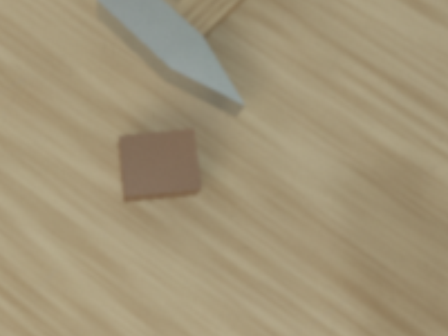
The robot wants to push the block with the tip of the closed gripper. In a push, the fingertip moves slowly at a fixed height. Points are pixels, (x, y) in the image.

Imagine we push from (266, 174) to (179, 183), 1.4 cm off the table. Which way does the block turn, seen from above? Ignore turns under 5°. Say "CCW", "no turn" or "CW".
CW
